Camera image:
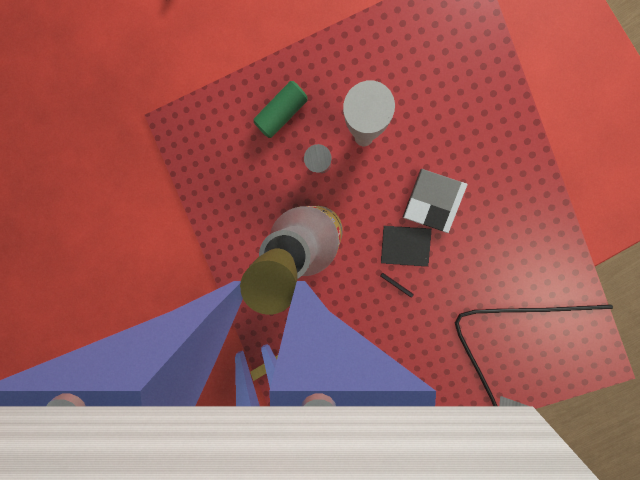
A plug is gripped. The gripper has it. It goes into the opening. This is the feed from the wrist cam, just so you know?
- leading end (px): [277, 265]
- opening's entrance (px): [284, 256]
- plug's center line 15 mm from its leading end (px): [273, 275]
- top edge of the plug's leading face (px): [277, 248]
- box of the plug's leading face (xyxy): [260, 248, 294, 281]

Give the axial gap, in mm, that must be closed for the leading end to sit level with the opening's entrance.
Hard to tell when looking along the axis: roughly 5 to 22 mm. A side view would settle it.
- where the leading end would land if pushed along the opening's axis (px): [282, 261]
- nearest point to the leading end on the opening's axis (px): [280, 259]

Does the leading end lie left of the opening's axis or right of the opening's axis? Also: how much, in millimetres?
left, 1.1 mm

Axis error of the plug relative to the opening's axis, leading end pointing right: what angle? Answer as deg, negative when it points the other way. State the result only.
-6

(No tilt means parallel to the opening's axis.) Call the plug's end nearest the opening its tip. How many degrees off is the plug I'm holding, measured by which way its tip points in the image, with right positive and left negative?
-6°

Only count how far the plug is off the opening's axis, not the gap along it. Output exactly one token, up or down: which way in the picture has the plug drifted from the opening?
down

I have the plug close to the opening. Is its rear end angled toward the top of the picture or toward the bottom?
Bottom

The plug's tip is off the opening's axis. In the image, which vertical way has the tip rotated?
Up
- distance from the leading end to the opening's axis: 2.7 mm
